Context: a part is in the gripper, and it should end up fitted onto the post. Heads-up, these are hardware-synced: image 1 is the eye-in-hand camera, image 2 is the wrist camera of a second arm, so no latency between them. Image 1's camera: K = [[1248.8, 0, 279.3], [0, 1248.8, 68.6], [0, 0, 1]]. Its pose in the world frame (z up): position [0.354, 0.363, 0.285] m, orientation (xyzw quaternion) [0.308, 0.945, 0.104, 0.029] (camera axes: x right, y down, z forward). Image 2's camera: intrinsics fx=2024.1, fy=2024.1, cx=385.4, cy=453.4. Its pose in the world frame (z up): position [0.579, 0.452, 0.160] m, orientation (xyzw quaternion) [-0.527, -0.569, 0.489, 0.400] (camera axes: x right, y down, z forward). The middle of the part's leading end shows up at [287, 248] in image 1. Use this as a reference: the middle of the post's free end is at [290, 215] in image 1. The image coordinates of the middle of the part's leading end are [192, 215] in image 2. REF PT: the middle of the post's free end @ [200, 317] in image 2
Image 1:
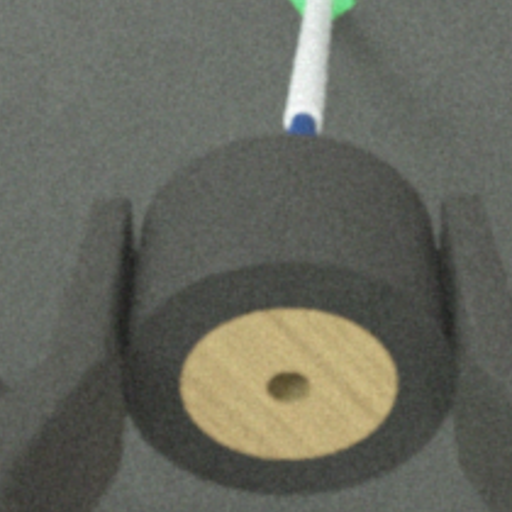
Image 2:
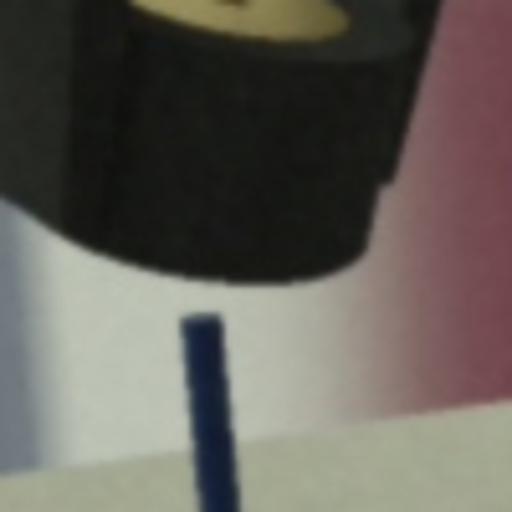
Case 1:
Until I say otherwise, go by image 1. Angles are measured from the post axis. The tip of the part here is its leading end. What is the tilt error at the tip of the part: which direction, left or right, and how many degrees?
Left, 6°
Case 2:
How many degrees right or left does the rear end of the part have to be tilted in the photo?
6° left.
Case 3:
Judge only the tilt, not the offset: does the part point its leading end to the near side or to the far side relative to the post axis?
near side
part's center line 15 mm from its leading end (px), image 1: [288, 339]
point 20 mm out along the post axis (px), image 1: [281, 282]
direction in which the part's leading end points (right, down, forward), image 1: [0.00, -0.55, 0.83]
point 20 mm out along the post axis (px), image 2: [181, 115]
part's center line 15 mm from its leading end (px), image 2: [217, 69]
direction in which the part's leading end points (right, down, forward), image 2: [-0.20, 0.88, 0.44]
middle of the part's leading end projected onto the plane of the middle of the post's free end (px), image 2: [202, 316]
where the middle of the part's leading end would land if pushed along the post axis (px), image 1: [291, 216]
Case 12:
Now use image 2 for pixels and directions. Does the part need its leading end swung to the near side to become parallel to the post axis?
yes
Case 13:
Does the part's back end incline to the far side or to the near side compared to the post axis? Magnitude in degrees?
12° to the near side
